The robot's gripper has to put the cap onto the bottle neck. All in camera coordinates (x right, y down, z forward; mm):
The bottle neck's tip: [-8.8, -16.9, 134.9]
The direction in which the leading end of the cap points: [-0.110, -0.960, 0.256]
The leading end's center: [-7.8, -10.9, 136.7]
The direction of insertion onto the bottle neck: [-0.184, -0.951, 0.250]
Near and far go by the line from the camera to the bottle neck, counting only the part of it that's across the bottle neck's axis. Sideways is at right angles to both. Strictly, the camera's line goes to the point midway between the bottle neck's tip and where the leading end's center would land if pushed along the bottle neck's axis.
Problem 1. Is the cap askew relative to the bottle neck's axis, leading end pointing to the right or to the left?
Right

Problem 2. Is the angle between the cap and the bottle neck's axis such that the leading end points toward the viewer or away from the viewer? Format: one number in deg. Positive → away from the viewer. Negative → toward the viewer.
0

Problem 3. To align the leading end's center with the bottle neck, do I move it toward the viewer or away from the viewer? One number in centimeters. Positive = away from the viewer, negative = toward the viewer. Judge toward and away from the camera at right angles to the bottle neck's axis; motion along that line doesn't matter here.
-0.32
